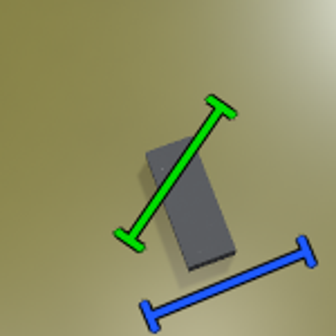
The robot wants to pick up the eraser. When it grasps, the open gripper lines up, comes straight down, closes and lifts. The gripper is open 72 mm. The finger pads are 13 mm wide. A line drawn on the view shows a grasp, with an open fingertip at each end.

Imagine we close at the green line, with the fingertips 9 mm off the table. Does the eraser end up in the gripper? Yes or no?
Yes
